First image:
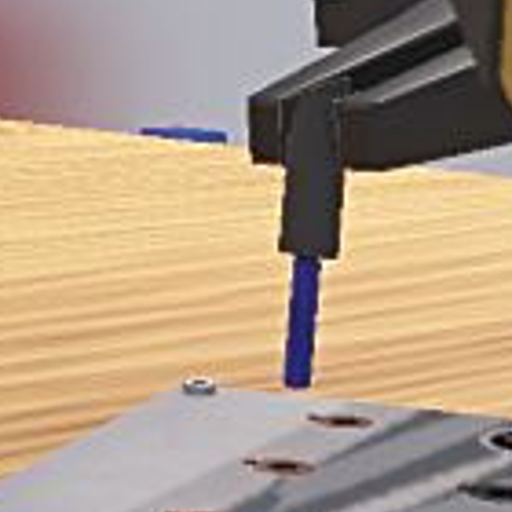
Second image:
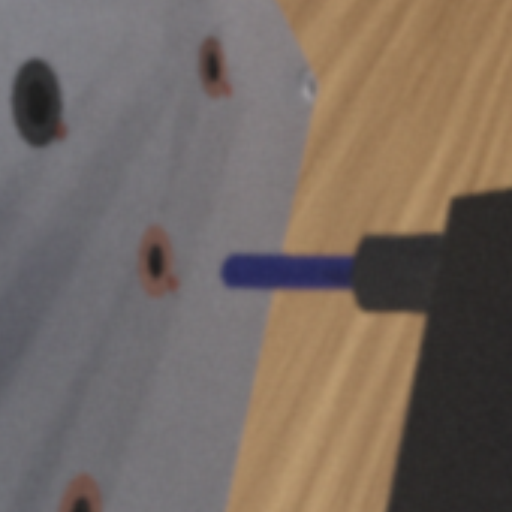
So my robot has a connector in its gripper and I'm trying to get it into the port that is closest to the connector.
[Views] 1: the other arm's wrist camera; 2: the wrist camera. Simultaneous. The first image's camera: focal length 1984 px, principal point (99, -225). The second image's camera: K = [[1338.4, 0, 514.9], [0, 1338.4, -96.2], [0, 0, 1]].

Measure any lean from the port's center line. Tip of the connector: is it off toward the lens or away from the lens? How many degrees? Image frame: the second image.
Away from the lens, 6°
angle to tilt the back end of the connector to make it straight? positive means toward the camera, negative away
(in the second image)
-6°
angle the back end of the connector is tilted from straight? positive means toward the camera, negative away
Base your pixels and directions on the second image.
+6°
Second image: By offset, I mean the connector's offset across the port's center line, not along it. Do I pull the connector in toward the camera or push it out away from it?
Push it out away from the camera, 2.3 mm.
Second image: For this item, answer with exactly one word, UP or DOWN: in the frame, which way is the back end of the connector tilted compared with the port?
DOWN
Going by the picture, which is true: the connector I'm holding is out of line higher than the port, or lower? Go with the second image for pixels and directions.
lower
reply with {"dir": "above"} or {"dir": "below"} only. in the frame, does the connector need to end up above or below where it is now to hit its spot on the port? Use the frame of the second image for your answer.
{"dir": "above"}
